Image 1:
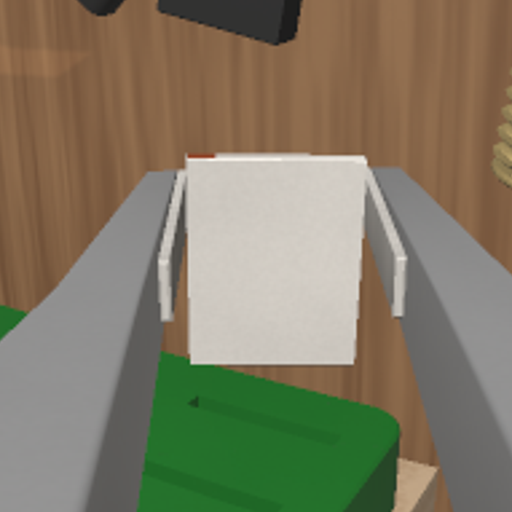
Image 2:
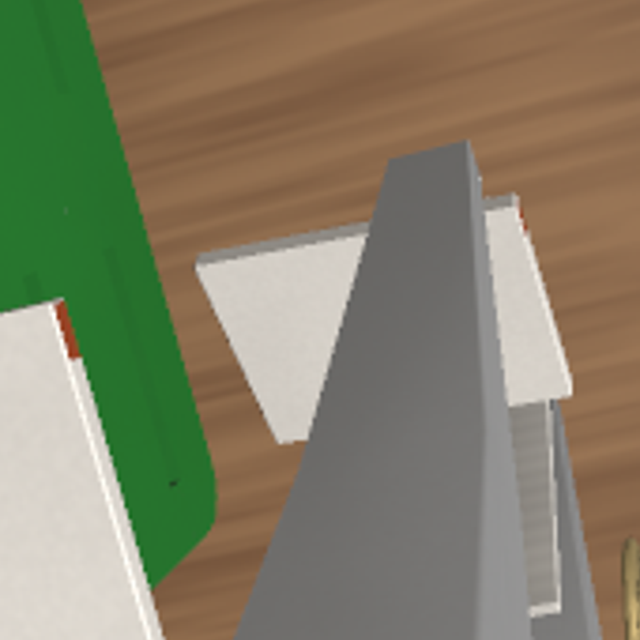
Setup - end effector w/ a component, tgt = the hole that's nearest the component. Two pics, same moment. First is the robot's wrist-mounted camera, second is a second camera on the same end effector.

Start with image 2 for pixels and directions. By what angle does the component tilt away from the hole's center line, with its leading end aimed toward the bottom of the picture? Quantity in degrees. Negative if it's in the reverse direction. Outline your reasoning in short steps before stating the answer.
Leading end at (238, 353)
30 mm back along its center line: (526, 302)
If it were straight, that would be at (524, 287)
The difference has a component of 14.8 px toward the bottom of the picture
At about 10.25 px/mm, that's 14.8 / 10.25 = 1.4 mm
Its tail end leans asin(1.4 / 30) = 3° that way, so its leading end points toward the top of the picture
Final answer: -3
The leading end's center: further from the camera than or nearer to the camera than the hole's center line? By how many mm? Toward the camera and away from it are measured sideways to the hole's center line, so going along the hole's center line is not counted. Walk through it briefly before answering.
Image 2: leading end at (238, 353), hole at (142, 367)
Image 1: leading end at (271, 362), hole at (262, 420)
Let g be the gap along the axis, d the offset away from image 2's camera, and s the offset downward in image 2
s ≈ 0.8 mm
In image 2 it looks 9.5 mm out along the axis: 0.92 g + 0.38 d = 9.5
In image 1 it looks 1.5 mm across the axis (right is positive): 0.58 d + 0.81 s = 1.5
Solving: g = 9.7 mm, d = 1.5 mm
Final answer: 1.5 mm further
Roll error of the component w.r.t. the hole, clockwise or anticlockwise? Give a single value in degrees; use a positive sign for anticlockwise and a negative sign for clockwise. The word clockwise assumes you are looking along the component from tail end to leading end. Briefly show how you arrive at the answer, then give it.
Across its leading end, its midline runs from (194, 260) to (277, 437)
Matched to the hole, that would run from (211, 237) to (264, 466)
So it's rolled about 29° anticlockwise
Final answer: 29
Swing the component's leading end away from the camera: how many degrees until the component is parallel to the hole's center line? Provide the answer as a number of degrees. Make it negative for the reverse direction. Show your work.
If it were straight, the component would be seen about 71° from end-on
It's seen about 70° from end-on
Its tail end leans 71 - 70 = 1° nearer to the camera, so its leading end points further from the camera
Final answer: -1
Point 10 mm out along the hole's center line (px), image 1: (262, 362)
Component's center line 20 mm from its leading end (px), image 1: (274, 238)
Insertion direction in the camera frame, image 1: [0.01, 0.94, 0.33]
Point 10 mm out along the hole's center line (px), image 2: (234, 345)
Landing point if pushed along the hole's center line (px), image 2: (149, 373)
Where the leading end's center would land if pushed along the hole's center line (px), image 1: (272, 417)
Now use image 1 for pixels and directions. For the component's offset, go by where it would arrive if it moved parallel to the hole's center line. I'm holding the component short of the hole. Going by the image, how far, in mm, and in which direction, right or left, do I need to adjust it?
1.5 mm, left
